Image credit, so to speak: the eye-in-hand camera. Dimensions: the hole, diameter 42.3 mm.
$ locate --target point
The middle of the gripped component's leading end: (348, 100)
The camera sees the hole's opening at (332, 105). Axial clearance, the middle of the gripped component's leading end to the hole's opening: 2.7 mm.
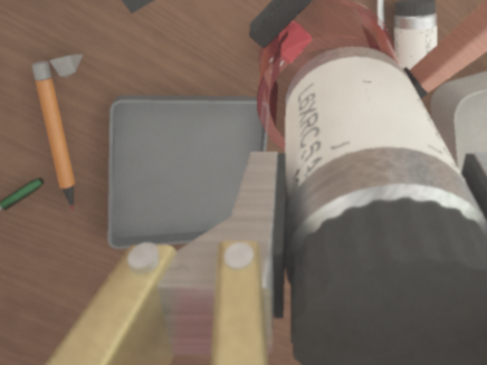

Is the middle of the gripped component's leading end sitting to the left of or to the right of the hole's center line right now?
Right

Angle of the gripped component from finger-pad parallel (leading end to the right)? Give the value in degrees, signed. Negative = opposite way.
-1

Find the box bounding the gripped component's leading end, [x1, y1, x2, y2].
[292, 50, 404, 145]

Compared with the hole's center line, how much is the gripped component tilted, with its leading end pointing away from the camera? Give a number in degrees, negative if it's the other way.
1

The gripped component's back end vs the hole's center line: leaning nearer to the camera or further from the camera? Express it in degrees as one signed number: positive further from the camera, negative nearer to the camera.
-1

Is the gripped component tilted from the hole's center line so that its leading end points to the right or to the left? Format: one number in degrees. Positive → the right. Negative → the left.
-1

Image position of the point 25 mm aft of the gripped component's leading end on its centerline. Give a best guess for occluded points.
(360, 150)

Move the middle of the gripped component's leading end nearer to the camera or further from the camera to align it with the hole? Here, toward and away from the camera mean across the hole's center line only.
Further

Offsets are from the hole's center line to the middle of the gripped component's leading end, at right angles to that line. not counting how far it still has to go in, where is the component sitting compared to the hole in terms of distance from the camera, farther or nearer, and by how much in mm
nearer, 3 mm

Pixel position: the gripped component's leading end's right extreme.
(404, 90)

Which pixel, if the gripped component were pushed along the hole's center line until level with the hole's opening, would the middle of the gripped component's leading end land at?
(347, 96)

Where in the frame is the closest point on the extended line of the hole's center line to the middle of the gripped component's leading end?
(333, 109)
